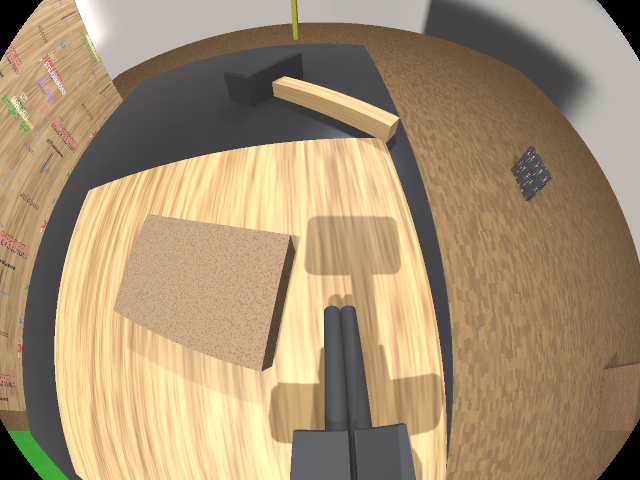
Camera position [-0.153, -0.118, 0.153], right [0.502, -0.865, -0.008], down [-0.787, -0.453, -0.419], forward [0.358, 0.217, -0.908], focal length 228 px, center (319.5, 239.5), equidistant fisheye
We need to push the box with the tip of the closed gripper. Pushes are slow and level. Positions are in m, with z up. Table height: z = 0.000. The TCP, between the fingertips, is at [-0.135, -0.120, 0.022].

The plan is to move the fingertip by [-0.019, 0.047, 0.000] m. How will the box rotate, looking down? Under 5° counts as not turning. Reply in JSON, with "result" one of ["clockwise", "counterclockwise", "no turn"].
{"result": "no turn"}

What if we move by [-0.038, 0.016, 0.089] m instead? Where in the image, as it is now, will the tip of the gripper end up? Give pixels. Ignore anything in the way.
[198, 381]

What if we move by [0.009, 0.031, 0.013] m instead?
[298, 267]
